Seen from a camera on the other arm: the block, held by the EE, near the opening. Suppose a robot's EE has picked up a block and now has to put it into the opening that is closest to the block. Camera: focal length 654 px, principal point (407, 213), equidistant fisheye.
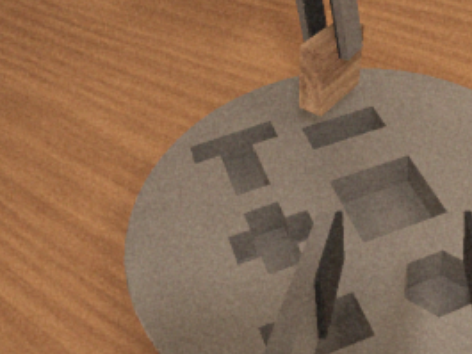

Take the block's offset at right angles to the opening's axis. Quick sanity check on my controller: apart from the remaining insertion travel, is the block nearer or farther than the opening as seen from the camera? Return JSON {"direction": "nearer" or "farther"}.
{"direction": "farther"}

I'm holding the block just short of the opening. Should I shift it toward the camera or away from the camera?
I should shift it toward the camera.

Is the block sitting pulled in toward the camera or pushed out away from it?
Pushed out away from the camera, 6.7 mm.

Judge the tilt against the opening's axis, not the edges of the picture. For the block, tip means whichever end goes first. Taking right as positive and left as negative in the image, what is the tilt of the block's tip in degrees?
-7°

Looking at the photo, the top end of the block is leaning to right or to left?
right

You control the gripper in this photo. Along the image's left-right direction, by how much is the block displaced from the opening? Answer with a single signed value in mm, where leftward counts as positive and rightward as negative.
+5.3 mm

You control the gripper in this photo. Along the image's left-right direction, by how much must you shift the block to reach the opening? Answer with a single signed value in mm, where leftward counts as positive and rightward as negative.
-5.3 mm

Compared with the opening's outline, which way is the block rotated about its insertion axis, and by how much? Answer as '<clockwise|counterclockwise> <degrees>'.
counterclockwise 35

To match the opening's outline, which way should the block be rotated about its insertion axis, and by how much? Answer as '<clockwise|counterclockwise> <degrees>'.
clockwise 35
